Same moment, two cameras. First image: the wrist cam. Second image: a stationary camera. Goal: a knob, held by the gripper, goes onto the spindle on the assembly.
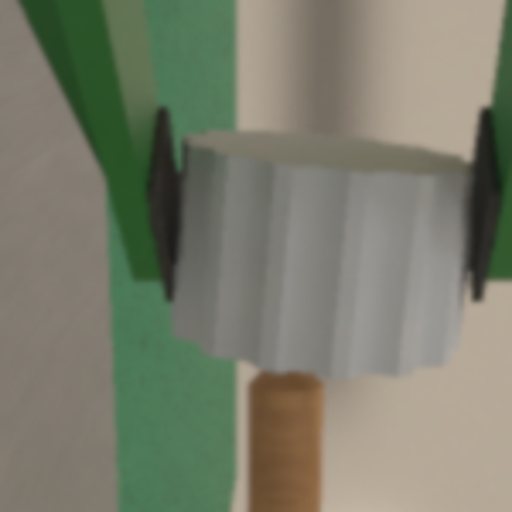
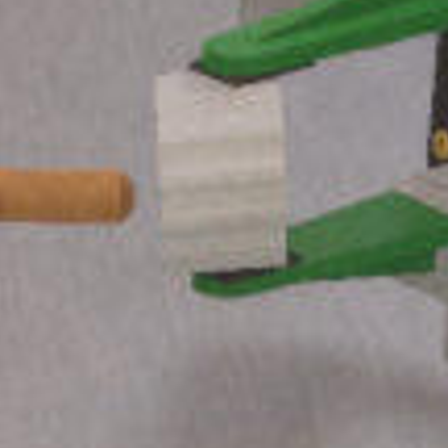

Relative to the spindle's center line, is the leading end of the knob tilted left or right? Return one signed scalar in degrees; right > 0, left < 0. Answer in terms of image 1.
-4.0

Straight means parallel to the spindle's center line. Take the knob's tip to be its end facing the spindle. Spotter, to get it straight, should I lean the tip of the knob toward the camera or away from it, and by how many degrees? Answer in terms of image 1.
Toward the camera, 6.1°
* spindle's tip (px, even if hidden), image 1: (286, 366)
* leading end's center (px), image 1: (314, 332)
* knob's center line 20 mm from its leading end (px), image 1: (331, 153)
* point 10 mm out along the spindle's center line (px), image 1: (288, 278)
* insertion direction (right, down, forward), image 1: [-0.02, 0.99, 0.15]
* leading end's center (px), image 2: (159, 176)
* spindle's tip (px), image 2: (133, 197)
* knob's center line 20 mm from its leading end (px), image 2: (279, 165)
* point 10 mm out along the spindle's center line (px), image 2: (192, 198)
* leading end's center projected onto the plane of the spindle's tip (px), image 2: (134, 175)
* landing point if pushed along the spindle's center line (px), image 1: (313, 370)
